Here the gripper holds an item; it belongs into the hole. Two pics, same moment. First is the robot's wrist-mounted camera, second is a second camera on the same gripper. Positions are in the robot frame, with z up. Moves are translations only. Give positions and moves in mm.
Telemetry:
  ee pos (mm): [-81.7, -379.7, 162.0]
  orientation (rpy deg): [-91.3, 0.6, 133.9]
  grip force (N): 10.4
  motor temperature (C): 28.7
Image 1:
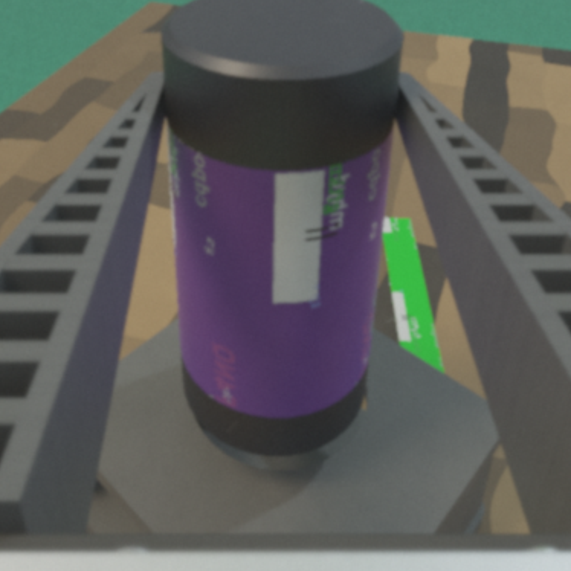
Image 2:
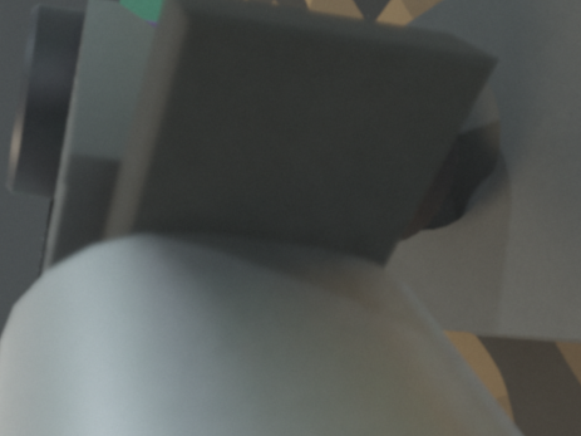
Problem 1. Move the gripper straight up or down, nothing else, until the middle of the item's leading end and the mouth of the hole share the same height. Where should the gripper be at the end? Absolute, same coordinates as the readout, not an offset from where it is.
[-81.7, -379.7, 147.7]
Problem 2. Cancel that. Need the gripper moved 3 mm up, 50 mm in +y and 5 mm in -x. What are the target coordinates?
[-86.7, -329.7, 165.0]
